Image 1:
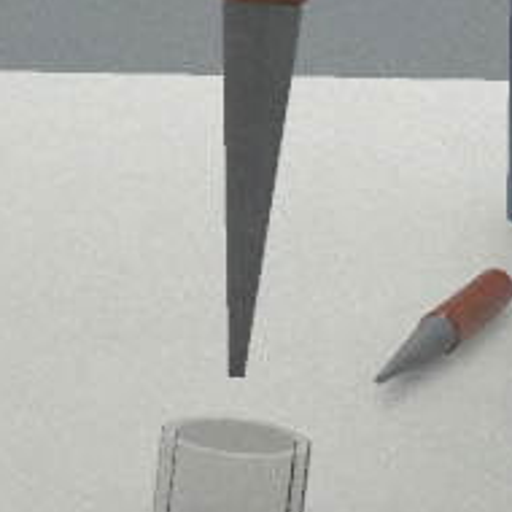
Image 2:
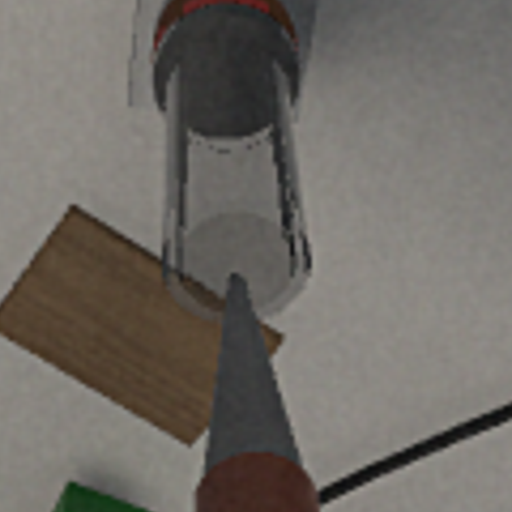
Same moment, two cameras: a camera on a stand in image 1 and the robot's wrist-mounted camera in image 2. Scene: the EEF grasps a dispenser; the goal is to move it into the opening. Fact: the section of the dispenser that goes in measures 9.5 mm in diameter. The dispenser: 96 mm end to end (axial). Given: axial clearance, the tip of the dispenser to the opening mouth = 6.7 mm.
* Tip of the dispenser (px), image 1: (236,376)
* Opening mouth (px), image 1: (236,436)
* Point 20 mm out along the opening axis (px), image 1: (256,269)
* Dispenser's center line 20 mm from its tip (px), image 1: (248,206)
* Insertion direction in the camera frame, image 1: [-0.12, 0.98, 0.13]
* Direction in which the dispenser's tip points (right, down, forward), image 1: [-0.07, 1.00, 0.01]
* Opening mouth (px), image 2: (236,263)
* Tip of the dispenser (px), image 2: (237,280)
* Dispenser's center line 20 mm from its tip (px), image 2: (244,365)
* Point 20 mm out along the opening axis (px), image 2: (241,364)
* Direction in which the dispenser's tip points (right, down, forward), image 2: [-0.01, -0.45, 0.89]
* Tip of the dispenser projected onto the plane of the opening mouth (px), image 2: (235,249)
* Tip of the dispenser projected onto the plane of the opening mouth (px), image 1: (229,432)
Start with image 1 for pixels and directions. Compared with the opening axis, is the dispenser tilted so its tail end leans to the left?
Yes
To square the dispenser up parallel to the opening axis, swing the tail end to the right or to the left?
Right
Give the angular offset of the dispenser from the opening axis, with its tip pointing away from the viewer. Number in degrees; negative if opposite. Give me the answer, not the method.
-7
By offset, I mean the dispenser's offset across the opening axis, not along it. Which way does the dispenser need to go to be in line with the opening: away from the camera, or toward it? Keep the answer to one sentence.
It needs to go toward the camera.
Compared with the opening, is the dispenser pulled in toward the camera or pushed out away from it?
Pushed out
